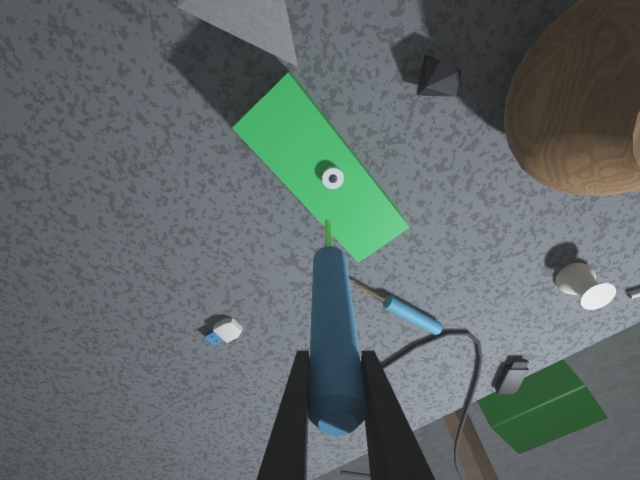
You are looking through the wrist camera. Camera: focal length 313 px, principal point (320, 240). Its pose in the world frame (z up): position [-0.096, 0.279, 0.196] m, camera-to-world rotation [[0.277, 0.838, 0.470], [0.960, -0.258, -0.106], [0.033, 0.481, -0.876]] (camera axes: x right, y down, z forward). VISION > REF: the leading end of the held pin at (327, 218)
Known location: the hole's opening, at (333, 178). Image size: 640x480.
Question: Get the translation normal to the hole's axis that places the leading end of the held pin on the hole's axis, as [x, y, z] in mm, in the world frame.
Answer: [-3.4, 6.3, 0.0]

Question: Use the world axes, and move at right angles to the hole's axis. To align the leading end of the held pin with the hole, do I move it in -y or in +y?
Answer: +y

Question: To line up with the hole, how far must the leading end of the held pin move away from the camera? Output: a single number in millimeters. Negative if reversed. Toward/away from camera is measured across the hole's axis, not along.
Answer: -4.0

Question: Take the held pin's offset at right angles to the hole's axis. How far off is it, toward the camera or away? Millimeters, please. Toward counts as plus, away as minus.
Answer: -4.0 mm

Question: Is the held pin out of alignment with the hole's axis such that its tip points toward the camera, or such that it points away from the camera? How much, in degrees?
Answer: 1° away

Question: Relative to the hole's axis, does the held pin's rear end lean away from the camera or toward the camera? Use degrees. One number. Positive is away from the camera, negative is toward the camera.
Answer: -1

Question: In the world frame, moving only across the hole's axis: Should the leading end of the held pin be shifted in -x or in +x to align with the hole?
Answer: -x

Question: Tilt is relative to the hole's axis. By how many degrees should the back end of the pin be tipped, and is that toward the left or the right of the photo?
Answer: 2°, toward the right.

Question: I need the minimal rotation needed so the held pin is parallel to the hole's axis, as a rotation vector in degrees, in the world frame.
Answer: [-2, 1, 0]

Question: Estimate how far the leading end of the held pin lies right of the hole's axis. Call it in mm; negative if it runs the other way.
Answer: -5.9

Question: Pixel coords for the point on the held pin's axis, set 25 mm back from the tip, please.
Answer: (328, 246)

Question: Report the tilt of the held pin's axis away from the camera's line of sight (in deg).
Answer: 24

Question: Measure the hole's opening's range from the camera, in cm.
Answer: 17.1 cm

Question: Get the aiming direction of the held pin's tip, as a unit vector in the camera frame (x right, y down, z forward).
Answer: [0.00, -0.47, 0.88]

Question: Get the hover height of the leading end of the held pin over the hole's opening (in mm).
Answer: 39.2

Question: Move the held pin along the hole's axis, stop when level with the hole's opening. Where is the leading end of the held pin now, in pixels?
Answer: (323, 187)

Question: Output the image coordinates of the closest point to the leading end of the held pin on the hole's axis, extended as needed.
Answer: (339, 207)

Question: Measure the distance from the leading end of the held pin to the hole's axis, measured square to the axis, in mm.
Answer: 7.1
